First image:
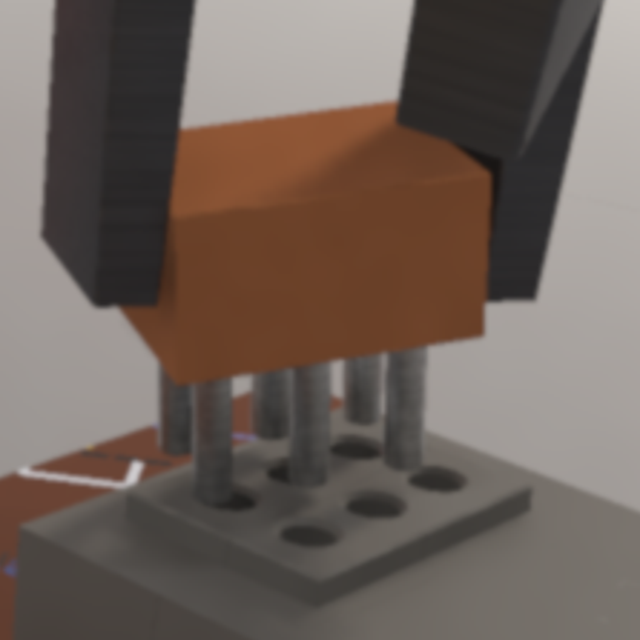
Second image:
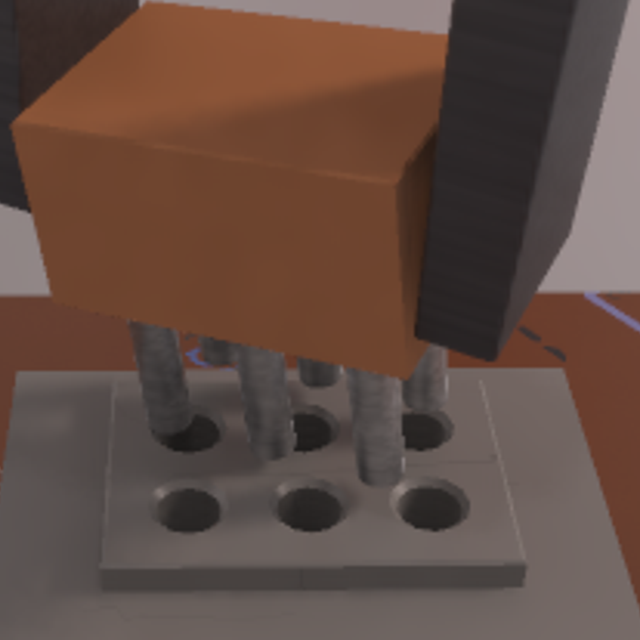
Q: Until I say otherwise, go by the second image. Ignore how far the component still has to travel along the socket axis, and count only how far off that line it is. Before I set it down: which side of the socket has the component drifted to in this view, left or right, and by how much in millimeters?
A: Left, 1.2 millimeters

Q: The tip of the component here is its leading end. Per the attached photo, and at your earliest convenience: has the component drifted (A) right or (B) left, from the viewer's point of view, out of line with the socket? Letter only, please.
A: B

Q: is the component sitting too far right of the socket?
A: no

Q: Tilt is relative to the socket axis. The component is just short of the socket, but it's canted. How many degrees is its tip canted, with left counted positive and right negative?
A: -7°

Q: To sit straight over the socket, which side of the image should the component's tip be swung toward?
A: Left

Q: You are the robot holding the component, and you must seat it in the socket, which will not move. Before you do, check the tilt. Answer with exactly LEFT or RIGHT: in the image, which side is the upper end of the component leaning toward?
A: LEFT

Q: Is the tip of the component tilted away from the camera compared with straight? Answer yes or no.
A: yes

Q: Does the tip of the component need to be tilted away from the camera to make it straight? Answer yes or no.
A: no

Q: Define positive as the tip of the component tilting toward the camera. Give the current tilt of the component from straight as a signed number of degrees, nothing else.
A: -2

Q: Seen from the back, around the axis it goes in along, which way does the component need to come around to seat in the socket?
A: Counterclockwise

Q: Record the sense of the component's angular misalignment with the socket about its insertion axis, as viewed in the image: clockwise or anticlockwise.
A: clockwise

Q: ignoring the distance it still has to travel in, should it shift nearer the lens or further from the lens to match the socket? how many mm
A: nearer the lens, 6.3 mm

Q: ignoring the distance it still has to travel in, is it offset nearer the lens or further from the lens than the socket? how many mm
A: further from the lens, 6.3 mm
